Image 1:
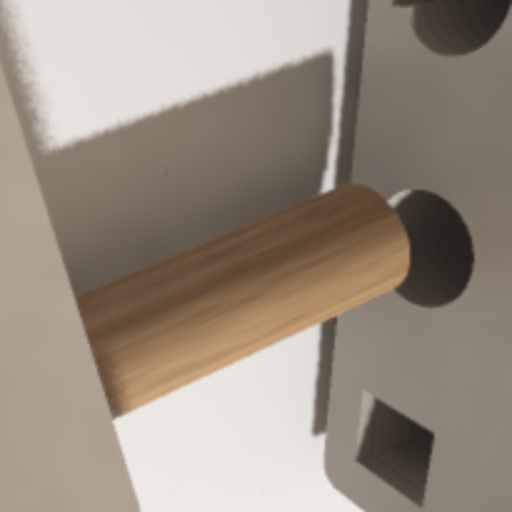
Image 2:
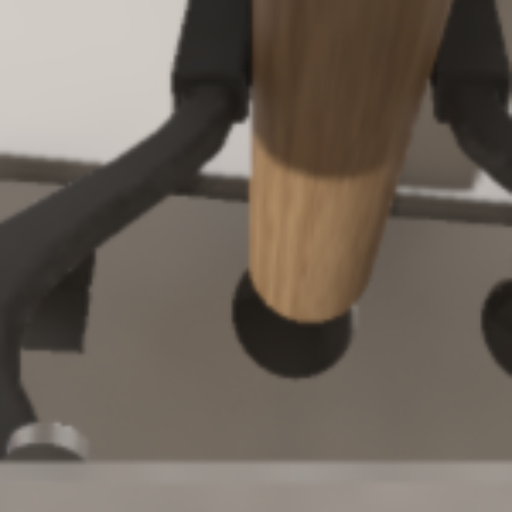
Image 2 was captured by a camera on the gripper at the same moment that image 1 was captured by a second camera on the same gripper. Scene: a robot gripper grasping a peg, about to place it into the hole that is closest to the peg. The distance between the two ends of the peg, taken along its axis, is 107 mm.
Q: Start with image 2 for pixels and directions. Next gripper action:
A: Swing the peg's back end 9° right, pivoting on its leading end. Shift the peg 1 mm left and 7 mm down in the image. Then guide it straight in.
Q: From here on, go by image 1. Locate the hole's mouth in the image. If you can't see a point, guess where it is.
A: (420, 249)
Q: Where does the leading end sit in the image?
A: (364, 237)
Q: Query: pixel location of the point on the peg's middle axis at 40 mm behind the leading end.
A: (163, 326)
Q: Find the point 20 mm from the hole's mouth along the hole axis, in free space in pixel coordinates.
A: (324, 275)
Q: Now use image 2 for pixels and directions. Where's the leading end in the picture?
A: (311, 258)
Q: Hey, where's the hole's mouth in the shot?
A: (295, 311)
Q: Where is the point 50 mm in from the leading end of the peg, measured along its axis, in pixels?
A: (333, 112)
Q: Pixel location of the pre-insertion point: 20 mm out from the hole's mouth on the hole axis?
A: (323, 269)
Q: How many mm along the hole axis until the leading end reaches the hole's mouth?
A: 6 mm
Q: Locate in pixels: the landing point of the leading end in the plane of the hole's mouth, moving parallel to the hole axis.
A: (303, 270)
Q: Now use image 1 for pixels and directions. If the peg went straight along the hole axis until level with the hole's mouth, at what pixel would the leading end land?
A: (390, 231)
